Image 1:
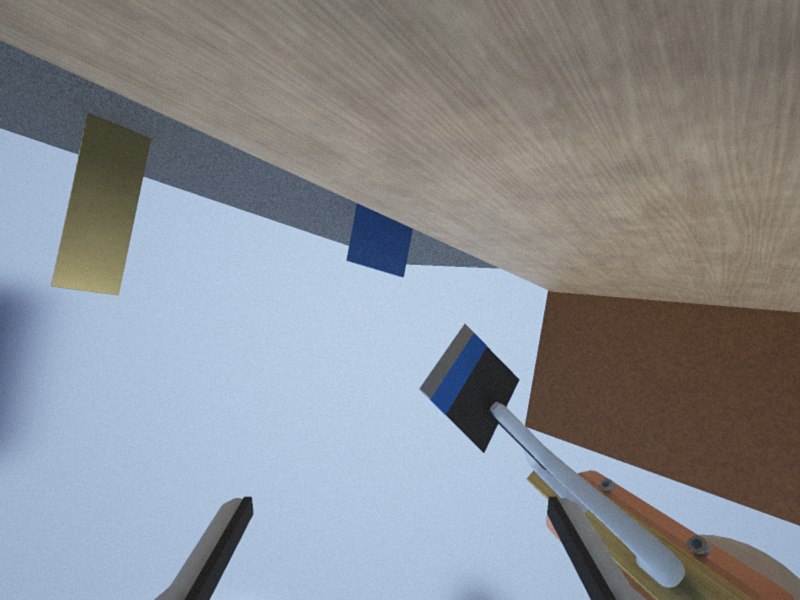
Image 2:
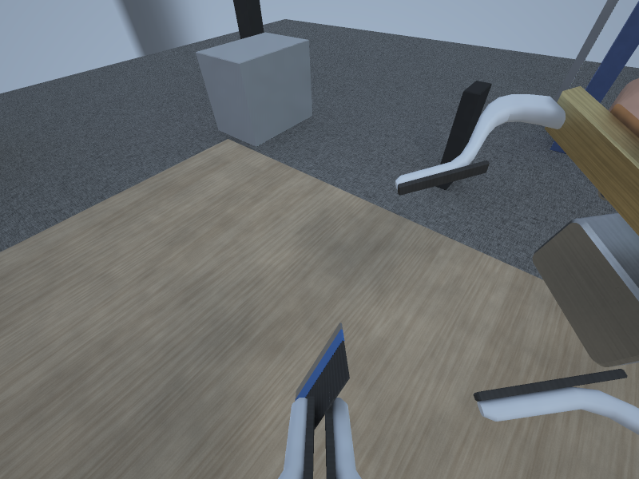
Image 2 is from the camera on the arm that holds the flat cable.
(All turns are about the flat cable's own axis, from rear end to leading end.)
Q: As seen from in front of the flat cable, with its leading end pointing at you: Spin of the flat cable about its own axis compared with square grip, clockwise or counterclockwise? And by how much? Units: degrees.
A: 29.8° counterclockwise
